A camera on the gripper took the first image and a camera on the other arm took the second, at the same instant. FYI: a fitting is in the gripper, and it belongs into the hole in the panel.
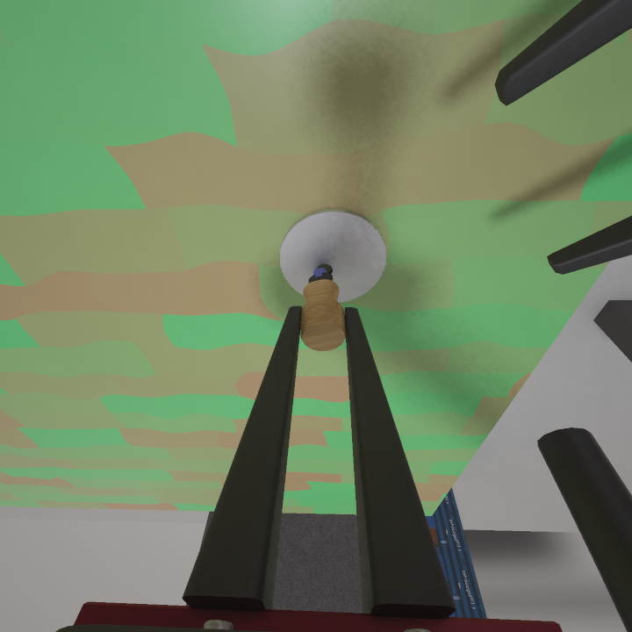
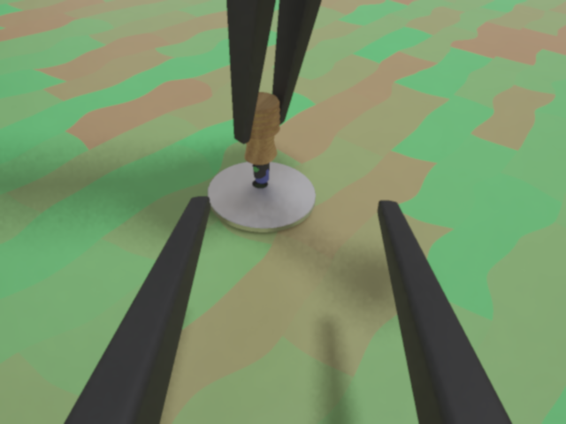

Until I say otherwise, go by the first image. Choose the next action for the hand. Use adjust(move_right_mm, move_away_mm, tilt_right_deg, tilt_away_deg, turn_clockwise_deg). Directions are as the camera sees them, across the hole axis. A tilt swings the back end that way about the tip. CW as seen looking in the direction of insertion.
adjust(2.6, -0.7, -3, -3, 0)
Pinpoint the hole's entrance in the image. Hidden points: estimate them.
(324,270)
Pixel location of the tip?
(320,273)
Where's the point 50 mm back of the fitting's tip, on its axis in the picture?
(323,337)
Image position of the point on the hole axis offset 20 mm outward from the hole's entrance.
(324,291)
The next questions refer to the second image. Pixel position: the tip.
(262,179)
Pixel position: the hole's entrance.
(260,183)
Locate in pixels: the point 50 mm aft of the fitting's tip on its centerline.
(258,101)
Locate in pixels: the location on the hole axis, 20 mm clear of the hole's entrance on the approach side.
(261,155)
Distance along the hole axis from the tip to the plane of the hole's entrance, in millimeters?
2 mm
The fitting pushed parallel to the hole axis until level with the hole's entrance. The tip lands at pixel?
(262,181)
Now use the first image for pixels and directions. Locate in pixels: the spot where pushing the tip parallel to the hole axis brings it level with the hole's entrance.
(320,271)
